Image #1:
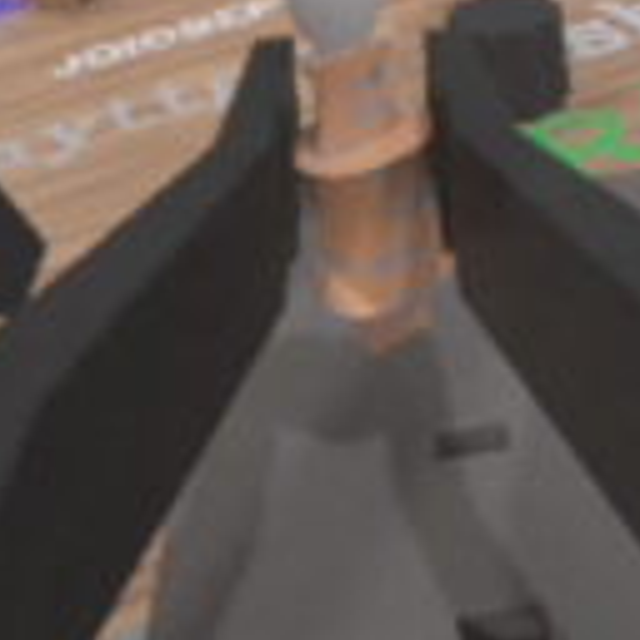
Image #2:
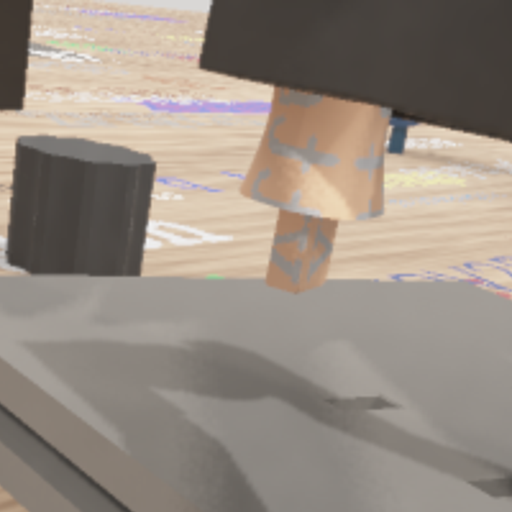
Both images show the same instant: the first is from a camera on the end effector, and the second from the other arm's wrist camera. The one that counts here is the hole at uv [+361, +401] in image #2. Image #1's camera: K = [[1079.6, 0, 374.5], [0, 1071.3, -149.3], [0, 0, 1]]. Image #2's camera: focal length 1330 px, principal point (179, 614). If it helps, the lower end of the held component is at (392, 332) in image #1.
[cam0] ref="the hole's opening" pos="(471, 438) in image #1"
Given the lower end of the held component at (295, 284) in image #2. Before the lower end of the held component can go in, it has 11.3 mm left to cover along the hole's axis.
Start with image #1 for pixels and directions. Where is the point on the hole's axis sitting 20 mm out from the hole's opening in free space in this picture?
(449, 294)
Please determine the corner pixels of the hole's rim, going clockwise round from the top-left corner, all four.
(434, 430), (504, 419), (510, 447), (438, 458)
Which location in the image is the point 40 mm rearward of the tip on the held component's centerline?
(343, 31)
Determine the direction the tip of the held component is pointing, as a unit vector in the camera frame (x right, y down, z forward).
[0.14, 0.96, 0.25]
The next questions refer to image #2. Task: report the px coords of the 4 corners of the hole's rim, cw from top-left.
(320, 396), (378, 393), (402, 406), (343, 410)
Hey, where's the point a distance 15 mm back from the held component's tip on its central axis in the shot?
(324, 140)
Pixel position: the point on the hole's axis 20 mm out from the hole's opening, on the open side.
(402, 219)
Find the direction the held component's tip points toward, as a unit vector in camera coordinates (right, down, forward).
[-0.16, 0.88, 0.45]
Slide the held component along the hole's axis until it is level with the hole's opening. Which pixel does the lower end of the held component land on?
(275, 385)
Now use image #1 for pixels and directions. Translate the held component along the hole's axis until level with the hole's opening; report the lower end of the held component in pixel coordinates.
(406, 409)
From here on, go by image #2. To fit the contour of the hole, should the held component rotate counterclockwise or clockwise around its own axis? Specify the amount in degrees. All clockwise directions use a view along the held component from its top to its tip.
Clockwise, 30°
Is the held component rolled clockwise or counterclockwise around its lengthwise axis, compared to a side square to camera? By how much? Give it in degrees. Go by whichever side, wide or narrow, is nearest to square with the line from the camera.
Clockwise, 21°
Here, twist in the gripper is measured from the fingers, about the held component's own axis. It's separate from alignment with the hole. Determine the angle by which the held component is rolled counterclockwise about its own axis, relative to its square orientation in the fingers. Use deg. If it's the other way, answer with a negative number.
30
